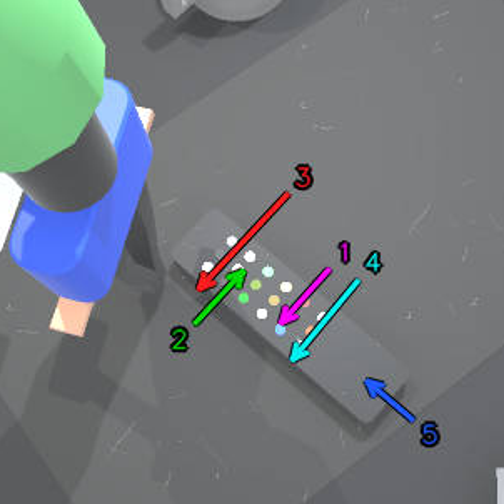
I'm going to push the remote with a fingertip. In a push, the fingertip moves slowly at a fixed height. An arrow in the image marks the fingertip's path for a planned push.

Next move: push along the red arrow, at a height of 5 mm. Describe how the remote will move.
It slides, and turns counterclockwise by about 30° (seen from above).
